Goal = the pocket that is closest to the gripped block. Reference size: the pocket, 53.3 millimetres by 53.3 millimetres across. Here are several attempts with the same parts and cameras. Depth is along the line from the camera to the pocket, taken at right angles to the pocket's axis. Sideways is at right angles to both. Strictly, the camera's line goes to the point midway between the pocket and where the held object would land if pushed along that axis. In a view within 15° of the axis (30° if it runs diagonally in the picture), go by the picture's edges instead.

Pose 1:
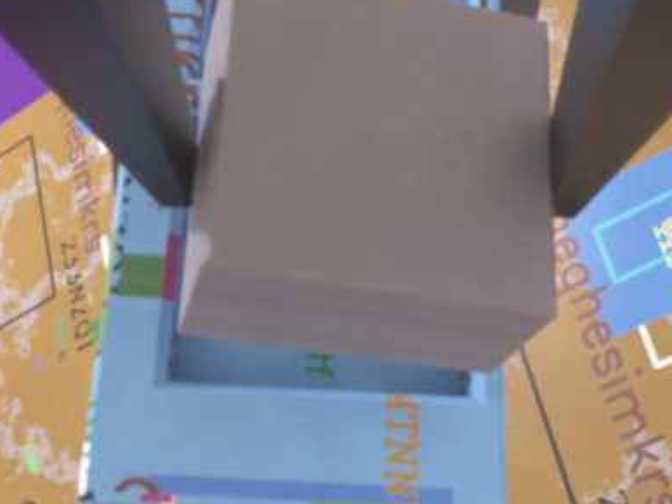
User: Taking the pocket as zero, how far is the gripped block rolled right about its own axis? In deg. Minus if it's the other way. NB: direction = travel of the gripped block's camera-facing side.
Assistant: 0.0
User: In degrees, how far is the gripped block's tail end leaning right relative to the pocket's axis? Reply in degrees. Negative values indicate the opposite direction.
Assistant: +11.4
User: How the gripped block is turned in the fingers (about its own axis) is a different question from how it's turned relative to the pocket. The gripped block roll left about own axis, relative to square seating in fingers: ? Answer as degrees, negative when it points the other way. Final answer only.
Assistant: 0.0
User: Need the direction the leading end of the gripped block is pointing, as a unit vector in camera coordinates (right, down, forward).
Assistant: [-0.28, 0.33, 0.90]
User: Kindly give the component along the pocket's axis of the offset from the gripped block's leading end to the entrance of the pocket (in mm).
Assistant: 16 mm

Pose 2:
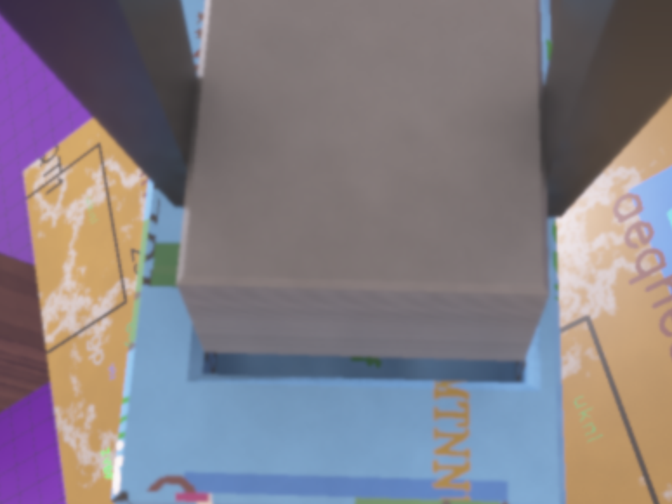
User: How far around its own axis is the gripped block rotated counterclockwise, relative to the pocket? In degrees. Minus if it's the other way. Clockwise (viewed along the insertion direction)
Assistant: 0.0
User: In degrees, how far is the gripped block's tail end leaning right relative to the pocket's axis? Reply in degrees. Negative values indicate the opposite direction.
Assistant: 0.0
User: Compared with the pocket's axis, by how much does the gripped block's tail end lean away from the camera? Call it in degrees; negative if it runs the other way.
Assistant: 0.0
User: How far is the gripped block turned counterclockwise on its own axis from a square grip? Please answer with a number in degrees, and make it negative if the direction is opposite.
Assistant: 0.0
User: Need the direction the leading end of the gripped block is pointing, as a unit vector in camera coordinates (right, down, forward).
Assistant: [-0.01, 0.35, 0.94]
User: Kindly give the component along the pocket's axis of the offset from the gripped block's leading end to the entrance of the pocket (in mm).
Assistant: 4 mm

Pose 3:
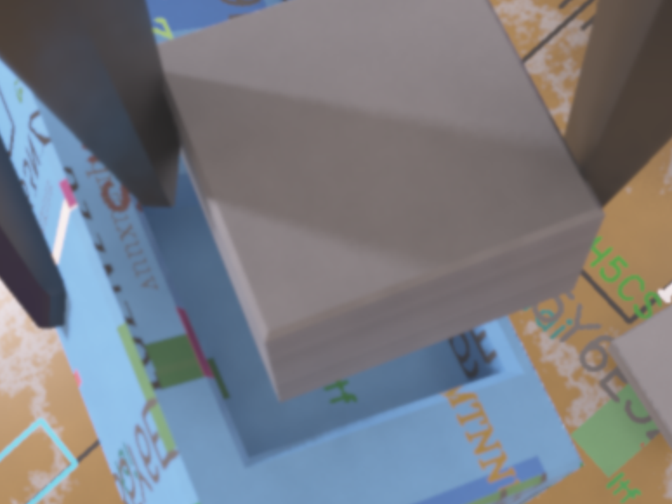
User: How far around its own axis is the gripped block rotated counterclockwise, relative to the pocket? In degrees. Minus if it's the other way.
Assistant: -2.9
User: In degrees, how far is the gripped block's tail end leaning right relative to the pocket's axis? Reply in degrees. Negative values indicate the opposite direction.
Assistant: -15.2
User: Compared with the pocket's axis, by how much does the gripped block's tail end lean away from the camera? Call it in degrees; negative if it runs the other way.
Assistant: -14.9
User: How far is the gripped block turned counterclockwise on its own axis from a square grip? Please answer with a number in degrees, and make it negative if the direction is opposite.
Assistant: +23.9
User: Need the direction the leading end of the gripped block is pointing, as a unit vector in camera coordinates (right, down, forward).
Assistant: [-0.01, 0.35, 0.94]
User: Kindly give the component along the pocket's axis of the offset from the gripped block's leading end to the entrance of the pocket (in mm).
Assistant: 16 mm

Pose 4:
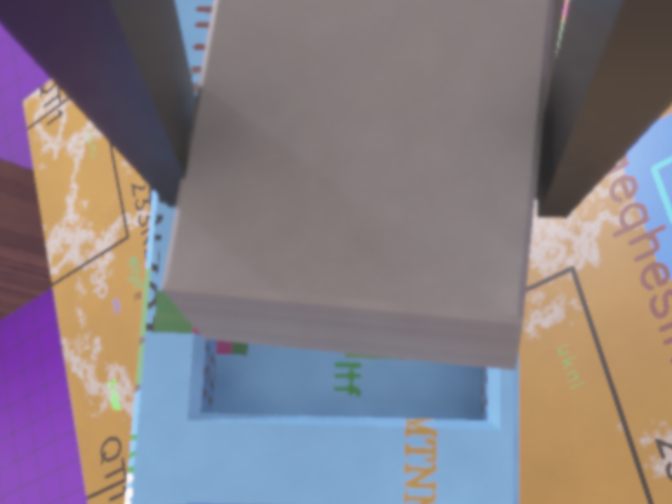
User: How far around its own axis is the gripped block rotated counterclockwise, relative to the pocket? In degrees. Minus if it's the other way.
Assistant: -5.6
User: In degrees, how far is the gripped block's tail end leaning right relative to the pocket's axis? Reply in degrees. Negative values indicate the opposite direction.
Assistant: -4.9
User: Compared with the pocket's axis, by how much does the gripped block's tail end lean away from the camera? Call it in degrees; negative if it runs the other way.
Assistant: +0.3
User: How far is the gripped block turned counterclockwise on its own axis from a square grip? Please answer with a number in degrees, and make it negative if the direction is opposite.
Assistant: -5.6
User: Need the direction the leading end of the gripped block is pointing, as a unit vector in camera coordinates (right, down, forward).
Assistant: [0.08, 0.25, 0.96]
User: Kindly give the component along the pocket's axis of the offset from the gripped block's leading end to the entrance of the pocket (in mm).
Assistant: 26 mm

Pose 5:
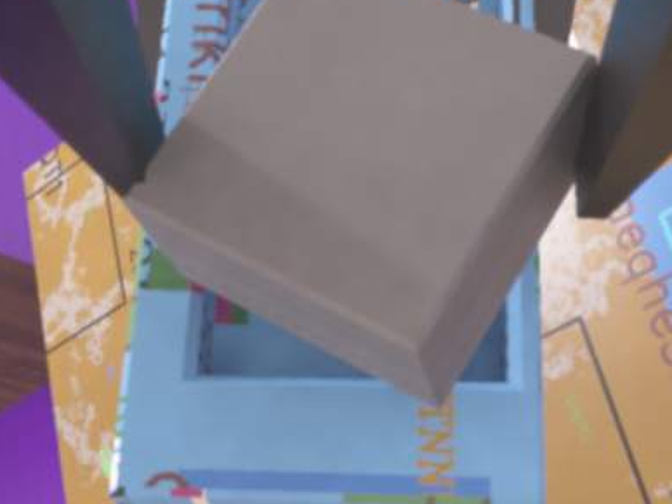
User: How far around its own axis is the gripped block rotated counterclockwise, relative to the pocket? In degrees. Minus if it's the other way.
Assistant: -29.7
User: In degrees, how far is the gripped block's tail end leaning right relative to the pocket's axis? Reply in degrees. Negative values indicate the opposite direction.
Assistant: -9.8
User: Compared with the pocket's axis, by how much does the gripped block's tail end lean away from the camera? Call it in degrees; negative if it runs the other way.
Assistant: -0.3
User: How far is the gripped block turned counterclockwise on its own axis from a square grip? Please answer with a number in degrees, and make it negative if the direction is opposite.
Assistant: -29.6
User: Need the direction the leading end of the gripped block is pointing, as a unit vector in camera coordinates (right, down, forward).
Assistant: [0.16, 0.34, 0.93]
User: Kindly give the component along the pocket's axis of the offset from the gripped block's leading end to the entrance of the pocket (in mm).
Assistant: 11 mm
